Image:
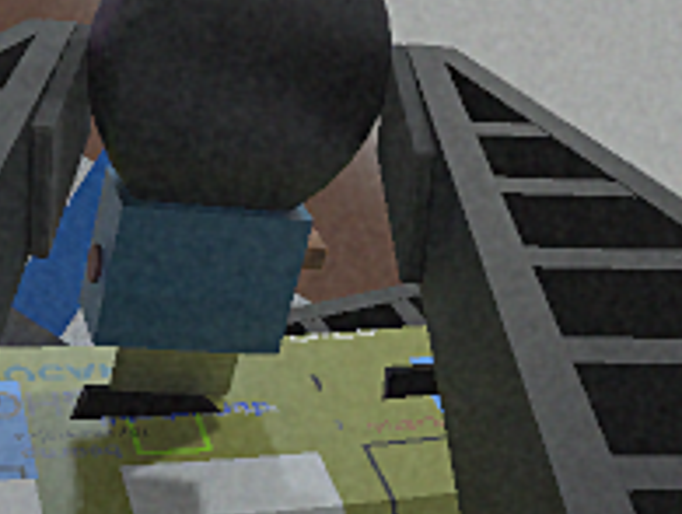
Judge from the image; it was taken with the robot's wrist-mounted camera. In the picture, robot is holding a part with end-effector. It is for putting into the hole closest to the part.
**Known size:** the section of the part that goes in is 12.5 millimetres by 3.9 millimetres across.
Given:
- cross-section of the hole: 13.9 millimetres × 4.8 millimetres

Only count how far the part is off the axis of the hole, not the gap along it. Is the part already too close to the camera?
No

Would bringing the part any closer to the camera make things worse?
No

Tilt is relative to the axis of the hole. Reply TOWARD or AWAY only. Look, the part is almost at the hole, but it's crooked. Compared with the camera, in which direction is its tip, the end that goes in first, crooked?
TOWARD

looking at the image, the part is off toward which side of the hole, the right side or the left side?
the right side

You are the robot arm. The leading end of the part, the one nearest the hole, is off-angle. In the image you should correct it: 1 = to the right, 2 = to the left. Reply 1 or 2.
1

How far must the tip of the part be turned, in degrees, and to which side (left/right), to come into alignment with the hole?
7 degrees, right
